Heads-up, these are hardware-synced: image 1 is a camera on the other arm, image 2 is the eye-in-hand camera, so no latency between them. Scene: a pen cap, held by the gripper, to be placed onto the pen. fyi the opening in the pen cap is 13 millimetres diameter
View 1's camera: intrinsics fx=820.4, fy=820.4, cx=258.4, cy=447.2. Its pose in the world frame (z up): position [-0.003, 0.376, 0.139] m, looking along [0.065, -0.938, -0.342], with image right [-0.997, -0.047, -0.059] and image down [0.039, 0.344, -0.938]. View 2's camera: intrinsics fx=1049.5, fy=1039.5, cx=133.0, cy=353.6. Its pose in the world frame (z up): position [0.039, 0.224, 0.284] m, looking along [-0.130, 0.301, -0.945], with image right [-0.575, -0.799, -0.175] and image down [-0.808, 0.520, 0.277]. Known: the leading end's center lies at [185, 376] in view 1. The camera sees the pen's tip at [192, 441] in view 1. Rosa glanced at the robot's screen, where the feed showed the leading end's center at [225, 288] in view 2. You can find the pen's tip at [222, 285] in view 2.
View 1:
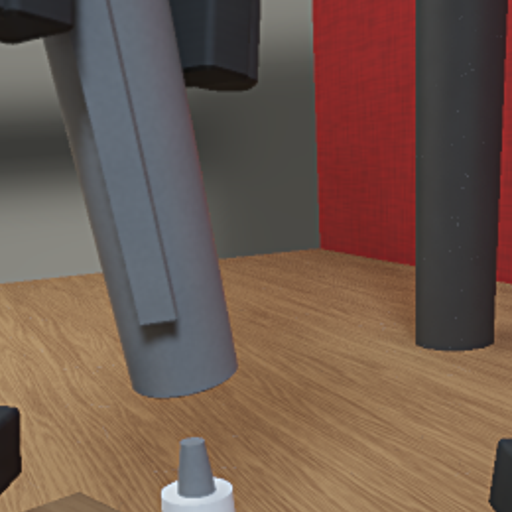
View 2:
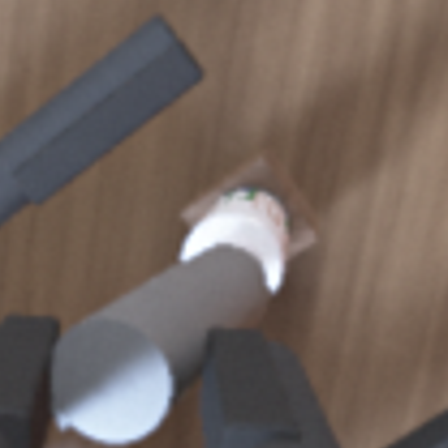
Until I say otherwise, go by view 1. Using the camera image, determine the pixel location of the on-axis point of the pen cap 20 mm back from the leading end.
[155, 240]
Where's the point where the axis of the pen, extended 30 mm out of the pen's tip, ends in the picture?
[173, 233]
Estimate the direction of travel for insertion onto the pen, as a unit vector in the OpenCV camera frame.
[0.06, 0.94, 0.34]
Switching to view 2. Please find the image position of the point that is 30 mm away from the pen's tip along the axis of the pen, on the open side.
[203, 326]
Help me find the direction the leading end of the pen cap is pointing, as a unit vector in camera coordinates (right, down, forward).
[0.33, -0.26, 0.91]
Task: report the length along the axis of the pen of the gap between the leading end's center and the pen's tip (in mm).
9.4
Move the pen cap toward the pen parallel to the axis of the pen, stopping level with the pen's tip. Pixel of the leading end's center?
[230, 277]
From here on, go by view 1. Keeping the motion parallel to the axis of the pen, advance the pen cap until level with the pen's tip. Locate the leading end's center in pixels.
[190, 437]
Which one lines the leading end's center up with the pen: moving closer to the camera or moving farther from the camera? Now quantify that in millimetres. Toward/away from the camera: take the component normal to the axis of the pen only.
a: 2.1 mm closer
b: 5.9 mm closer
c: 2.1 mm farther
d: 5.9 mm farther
a
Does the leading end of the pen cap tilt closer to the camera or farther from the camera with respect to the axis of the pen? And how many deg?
6° farther
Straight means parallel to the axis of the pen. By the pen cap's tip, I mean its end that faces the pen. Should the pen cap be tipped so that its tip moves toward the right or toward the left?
Its tip should move toward the left.
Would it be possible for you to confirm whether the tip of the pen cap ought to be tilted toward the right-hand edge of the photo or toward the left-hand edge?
It ought to be tilted toward the left-hand edge.
